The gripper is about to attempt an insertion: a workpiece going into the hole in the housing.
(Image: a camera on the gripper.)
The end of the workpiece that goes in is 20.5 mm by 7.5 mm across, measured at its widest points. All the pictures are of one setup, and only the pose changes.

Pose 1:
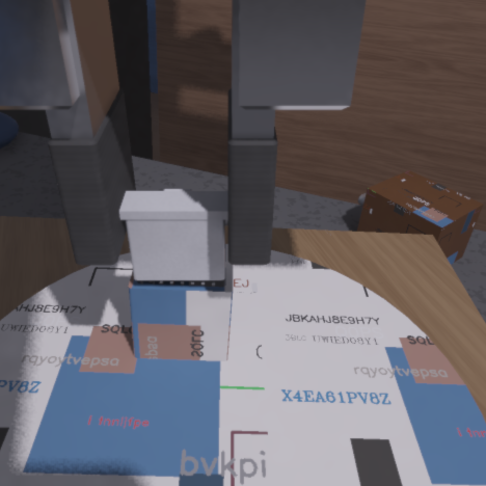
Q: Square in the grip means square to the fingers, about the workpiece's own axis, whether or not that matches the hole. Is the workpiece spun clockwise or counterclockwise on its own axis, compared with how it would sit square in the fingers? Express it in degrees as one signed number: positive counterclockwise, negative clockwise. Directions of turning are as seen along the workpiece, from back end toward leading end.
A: 0

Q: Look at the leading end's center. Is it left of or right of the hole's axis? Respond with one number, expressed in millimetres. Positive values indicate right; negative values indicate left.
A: -0.4

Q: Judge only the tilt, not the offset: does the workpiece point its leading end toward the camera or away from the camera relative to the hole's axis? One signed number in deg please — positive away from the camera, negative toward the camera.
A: 1

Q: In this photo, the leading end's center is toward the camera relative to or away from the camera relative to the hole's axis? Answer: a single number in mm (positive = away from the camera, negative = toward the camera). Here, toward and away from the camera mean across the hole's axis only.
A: -2.6

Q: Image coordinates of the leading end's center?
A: (180, 270)

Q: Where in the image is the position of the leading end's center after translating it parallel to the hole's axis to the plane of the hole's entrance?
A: (180, 281)

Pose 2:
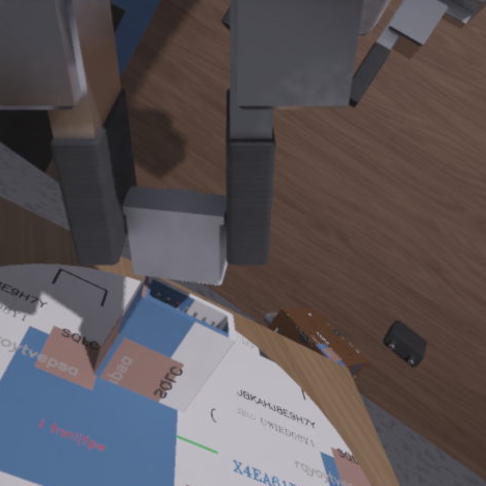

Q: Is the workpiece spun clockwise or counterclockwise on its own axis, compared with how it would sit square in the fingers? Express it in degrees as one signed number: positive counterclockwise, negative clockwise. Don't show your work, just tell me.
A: -10

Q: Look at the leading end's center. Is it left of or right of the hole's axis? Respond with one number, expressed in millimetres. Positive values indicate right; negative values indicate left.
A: -6.4

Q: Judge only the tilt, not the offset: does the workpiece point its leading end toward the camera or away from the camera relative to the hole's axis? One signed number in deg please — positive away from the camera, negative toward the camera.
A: 23

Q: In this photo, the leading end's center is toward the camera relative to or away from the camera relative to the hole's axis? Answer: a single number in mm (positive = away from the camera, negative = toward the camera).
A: 1.0

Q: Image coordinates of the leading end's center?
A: (180, 270)

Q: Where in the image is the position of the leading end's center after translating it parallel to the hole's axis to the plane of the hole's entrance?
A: (168, 289)

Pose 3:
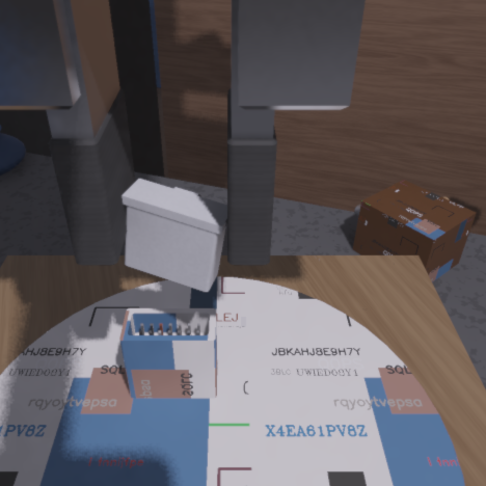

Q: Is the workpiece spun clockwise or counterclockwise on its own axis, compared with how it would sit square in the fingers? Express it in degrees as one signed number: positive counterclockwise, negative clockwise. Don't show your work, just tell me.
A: -18

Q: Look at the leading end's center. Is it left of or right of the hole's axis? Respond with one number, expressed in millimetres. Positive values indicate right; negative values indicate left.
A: 1.7

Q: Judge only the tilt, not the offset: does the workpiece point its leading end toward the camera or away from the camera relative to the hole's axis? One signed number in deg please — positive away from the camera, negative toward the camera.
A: 2

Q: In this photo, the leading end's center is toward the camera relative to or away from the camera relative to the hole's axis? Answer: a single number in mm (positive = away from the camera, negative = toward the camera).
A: -3.3

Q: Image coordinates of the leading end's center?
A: (171, 269)

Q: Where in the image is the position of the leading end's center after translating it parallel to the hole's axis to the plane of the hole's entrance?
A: (177, 332)

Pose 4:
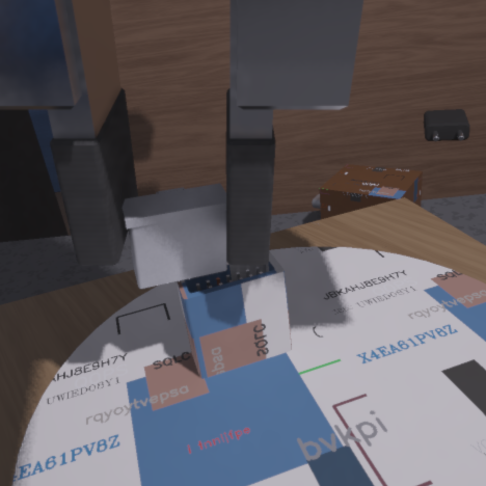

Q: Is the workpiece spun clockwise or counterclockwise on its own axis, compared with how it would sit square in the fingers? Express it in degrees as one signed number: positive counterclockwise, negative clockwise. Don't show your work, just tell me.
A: 18

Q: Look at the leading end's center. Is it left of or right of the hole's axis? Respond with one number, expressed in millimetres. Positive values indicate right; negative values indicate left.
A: -10.8

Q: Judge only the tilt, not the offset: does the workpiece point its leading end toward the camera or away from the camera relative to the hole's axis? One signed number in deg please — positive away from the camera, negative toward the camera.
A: 9

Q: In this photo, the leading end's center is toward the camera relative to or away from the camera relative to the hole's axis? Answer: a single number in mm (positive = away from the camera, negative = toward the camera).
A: 0.0

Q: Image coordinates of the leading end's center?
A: (180, 270)

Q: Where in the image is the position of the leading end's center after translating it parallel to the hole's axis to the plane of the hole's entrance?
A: (183, 281)

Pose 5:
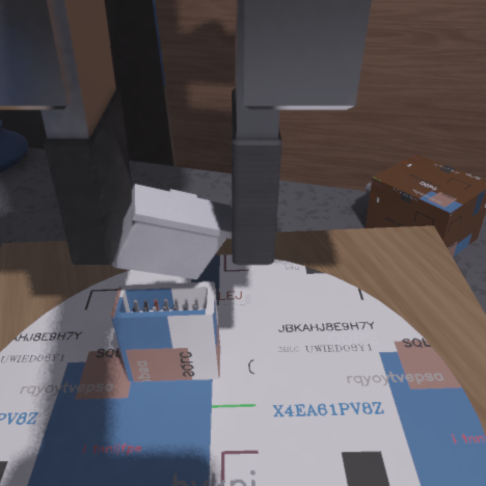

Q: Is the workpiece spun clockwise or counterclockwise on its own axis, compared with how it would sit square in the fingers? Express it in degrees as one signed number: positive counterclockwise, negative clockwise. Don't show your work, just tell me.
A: 9

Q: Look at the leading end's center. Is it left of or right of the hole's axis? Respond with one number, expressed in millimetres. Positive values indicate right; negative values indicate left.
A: -0.4

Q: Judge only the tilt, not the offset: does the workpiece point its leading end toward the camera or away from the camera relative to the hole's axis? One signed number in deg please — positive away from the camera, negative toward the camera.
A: 18

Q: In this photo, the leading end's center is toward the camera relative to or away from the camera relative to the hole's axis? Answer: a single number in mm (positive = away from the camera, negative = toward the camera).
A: 2.3

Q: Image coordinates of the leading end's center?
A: (155, 261)

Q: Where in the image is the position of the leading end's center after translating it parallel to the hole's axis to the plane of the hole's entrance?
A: (161, 293)

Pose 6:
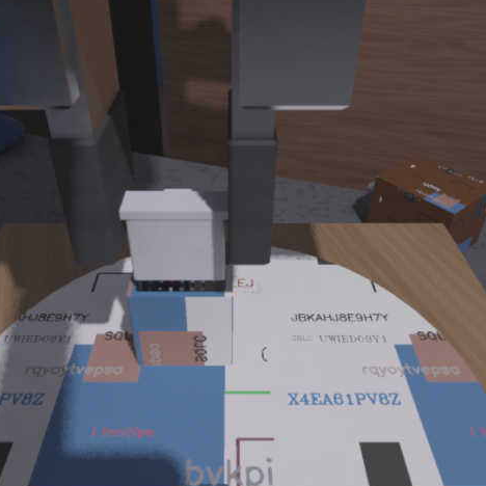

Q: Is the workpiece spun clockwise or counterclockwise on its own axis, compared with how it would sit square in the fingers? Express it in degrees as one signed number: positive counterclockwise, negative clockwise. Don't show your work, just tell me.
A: 0

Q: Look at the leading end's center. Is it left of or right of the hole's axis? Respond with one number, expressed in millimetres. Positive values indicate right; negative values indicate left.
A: 0.0

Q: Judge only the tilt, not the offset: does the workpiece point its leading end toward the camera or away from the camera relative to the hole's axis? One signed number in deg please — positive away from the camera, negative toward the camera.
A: 0

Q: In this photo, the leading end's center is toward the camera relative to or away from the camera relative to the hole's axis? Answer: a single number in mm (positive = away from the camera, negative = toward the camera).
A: 0.0

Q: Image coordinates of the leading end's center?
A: (180, 270)

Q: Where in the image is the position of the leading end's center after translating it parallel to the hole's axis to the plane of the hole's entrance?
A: (181, 280)

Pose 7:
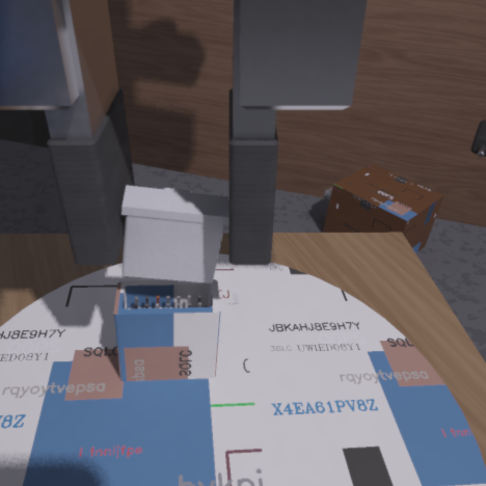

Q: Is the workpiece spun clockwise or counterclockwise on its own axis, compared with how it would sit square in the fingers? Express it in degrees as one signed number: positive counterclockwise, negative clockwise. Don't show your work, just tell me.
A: 4

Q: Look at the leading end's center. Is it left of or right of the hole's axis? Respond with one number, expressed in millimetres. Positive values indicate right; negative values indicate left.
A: 0.1

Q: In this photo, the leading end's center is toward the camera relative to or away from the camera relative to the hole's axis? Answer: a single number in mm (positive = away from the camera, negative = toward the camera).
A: 1.8

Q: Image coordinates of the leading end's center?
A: (168, 269)

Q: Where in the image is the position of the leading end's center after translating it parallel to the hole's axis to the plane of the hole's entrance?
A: (168, 290)

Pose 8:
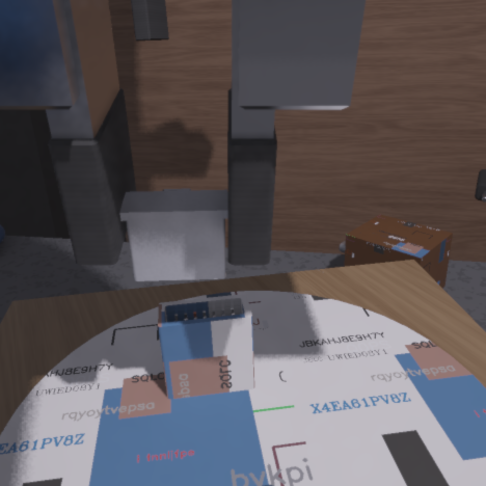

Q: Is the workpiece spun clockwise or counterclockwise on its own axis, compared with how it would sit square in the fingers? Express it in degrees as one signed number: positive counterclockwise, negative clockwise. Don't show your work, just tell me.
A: 2

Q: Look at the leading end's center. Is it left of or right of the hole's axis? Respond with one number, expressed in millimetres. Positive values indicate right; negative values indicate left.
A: -4.8

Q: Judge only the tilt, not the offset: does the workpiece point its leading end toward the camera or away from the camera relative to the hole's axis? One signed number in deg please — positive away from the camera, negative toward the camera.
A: 12

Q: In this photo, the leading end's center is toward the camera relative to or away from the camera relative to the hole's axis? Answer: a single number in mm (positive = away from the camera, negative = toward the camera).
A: -9.7

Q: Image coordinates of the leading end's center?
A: (180, 270)

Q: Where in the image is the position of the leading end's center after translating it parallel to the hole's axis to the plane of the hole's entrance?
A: (187, 333)
